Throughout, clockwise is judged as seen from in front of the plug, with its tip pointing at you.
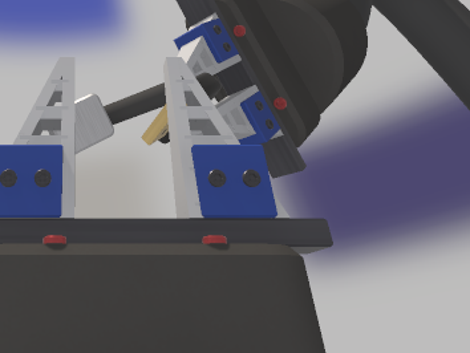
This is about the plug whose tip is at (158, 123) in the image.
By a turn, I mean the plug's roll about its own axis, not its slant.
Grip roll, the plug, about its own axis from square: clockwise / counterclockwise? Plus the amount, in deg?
23 degrees counterclockwise
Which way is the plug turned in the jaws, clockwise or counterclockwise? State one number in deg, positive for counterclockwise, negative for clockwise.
+23
